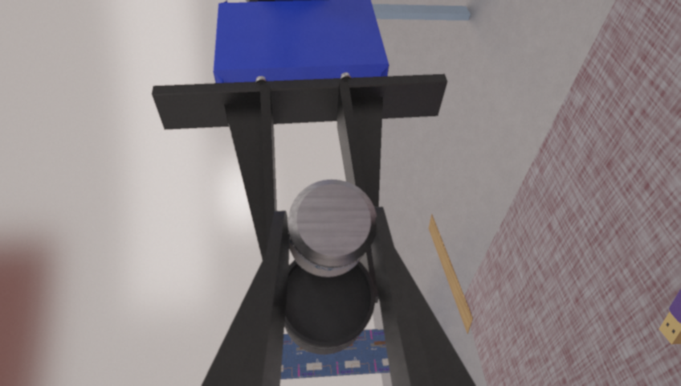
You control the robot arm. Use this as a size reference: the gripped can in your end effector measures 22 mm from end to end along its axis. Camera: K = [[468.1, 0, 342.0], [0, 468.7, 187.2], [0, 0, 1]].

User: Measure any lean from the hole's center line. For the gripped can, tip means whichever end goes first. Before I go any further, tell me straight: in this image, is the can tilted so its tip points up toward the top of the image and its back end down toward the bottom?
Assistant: Yes

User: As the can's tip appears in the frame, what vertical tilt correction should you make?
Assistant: Tip tilted down

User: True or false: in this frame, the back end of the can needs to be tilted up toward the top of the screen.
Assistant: True

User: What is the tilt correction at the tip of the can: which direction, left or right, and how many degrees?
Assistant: Right, 3°

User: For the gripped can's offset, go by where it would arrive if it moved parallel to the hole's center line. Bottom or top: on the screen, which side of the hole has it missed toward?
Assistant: top

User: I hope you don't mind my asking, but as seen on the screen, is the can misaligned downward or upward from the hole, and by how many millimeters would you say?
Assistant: Upward, 15.5 mm
